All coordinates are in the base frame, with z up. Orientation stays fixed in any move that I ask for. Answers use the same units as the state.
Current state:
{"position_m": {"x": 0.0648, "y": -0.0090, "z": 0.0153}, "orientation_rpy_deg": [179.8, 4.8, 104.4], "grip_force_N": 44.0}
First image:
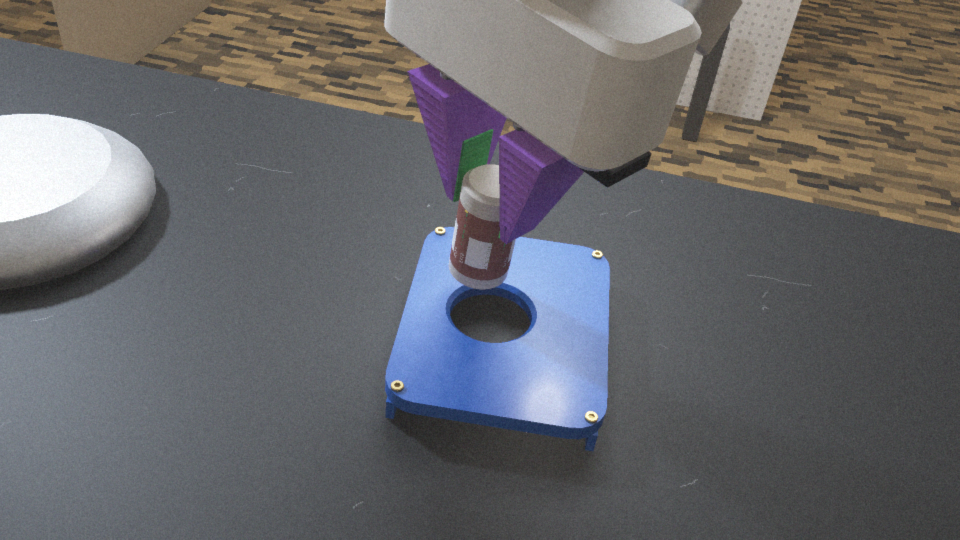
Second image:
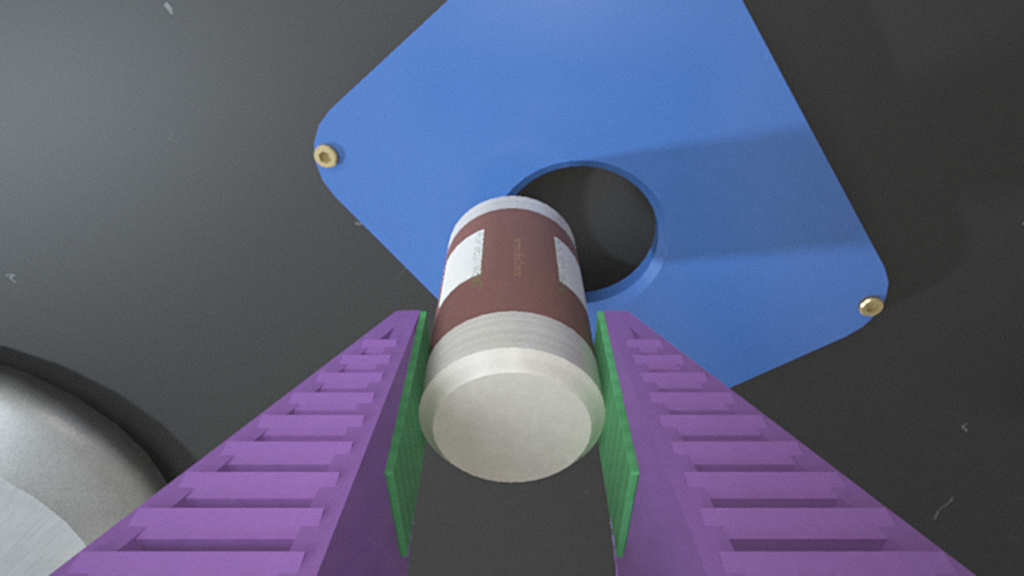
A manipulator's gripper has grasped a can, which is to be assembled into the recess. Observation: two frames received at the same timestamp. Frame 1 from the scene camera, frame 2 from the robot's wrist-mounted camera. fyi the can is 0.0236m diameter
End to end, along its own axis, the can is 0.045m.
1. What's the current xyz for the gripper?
{"x": 0.0648, "y": -0.0090, "z": 0.0153}

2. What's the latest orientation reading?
[179.8, 4.8, 104.4]

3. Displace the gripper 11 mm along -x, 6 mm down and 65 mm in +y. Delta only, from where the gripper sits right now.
{"x": -0.0110, "y": 0.0650, "z": -0.0060}

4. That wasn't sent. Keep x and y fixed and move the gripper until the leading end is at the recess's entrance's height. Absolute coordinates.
{"x": 0.0648, "y": -0.0090, "z": 0.0059}
